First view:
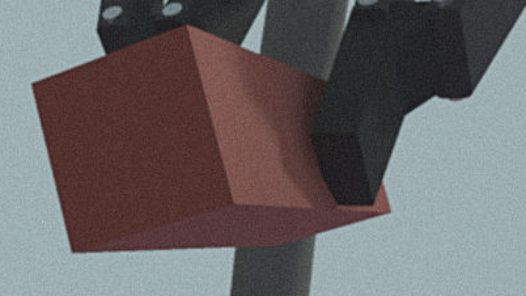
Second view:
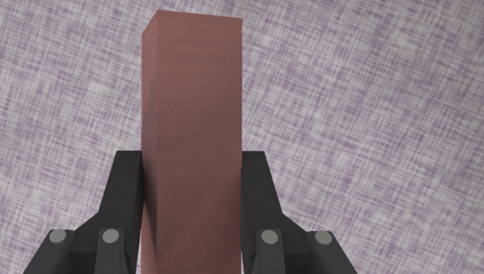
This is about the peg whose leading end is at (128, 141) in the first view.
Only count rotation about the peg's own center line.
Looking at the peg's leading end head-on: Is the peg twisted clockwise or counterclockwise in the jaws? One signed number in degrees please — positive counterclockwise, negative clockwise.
17
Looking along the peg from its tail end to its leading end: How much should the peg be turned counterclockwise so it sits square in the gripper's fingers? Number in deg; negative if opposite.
17
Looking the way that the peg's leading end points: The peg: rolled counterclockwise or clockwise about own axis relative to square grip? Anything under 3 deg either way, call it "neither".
clockwise
